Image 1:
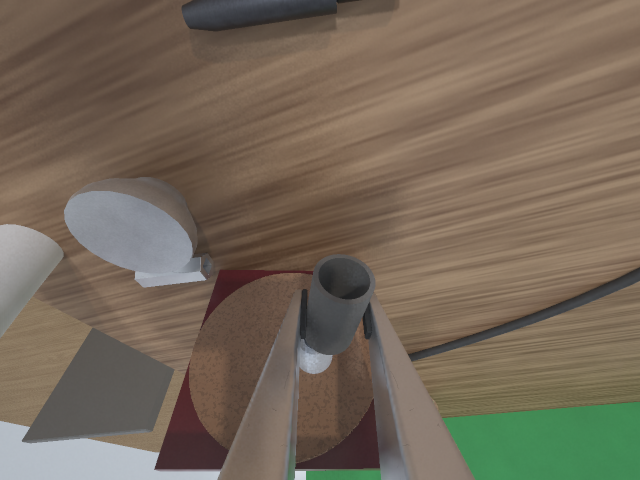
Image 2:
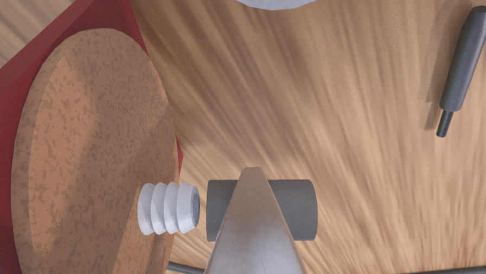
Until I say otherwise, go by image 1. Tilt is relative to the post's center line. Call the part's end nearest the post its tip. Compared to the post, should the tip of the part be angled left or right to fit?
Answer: Right.
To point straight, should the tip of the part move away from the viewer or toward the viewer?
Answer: away
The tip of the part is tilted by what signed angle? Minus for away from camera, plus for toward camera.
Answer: +2°
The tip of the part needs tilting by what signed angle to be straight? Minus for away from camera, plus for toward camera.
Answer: -2°
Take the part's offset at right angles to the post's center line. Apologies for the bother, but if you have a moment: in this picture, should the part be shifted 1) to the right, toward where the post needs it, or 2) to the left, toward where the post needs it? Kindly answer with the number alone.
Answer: 2
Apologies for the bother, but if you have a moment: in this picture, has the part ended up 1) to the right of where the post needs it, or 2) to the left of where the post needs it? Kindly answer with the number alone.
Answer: 1
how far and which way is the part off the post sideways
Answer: 6 mm right
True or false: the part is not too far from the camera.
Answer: False
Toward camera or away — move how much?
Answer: 2 mm toward the camera.
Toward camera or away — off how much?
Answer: 2 mm away from the camera.
